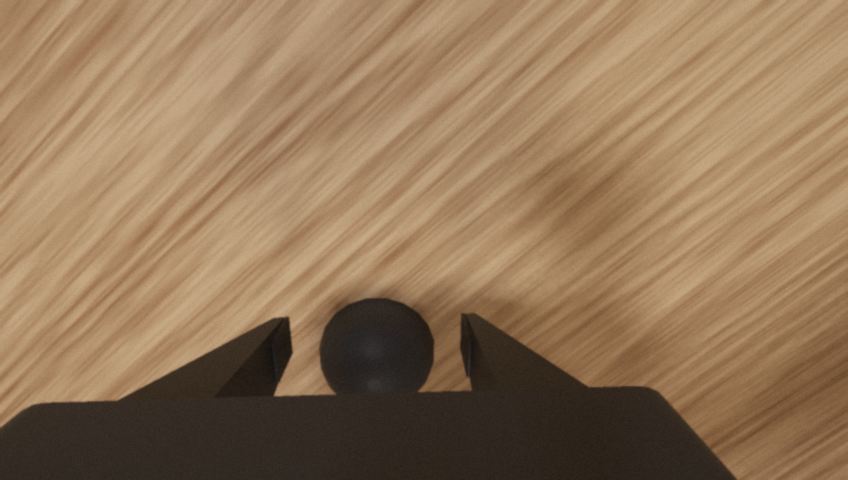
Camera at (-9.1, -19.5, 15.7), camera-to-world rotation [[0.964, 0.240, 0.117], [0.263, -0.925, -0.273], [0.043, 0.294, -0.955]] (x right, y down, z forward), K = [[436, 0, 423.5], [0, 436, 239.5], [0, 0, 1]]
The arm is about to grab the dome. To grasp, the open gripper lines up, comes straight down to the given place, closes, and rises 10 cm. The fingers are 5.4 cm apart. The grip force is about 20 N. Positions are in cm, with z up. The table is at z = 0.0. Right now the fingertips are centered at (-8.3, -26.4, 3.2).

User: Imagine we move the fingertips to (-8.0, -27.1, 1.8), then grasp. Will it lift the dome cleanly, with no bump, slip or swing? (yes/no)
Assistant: no
